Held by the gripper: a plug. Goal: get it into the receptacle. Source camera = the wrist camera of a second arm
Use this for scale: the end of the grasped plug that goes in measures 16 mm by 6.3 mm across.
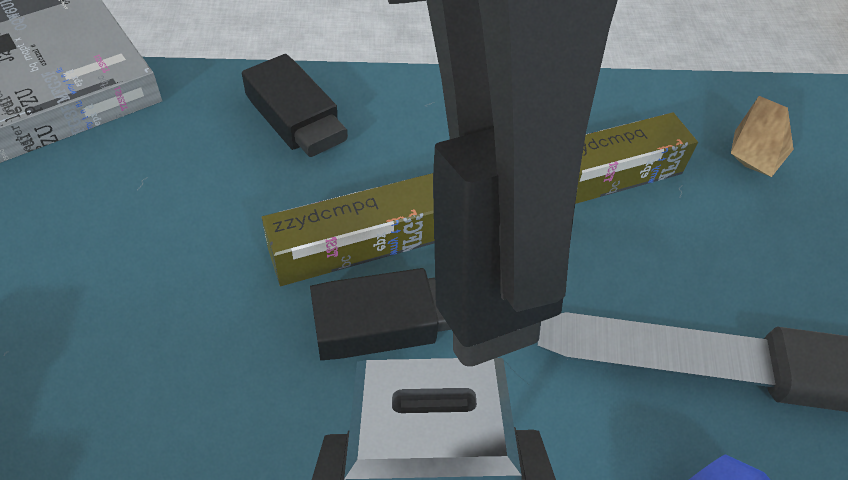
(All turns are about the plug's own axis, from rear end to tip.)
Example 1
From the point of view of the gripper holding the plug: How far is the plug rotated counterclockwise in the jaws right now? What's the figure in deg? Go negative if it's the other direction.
7
